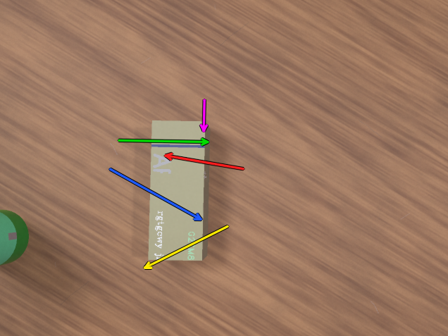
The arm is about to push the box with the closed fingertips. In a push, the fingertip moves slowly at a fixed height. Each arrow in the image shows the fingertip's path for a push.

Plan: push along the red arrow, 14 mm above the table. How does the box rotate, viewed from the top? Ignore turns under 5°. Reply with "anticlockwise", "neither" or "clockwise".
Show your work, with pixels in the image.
The push goes from (243, 168) to (165, 155).
In the image, it goes mostly left.
The center of mass is at (180, 190).
The push's line passes above the center of mass.
Pushing left, above the center of mass, turns it counterclockwise.
Answer: anticlockwise
